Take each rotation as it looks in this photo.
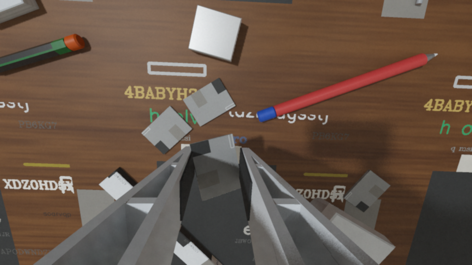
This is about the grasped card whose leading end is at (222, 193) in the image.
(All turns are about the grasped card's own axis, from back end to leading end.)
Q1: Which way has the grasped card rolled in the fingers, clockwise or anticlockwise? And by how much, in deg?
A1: Anticlockwise, 17°
